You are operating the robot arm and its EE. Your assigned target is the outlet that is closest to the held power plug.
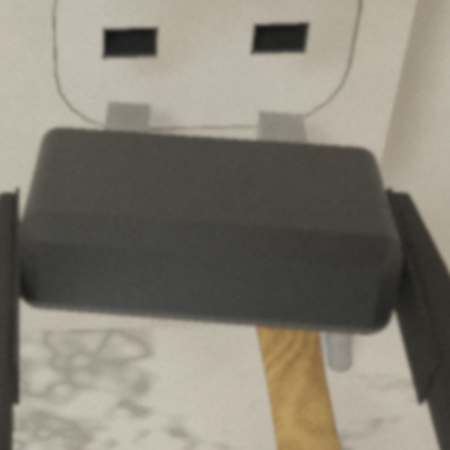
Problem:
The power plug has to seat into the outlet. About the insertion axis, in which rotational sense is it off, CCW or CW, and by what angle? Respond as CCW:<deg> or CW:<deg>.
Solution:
CW:2
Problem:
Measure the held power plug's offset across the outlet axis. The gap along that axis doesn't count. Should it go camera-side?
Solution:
Yes.
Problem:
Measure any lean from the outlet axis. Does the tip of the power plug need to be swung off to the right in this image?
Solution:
No.
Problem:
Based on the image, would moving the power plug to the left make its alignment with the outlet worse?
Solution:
Yes
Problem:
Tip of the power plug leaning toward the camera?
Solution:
No
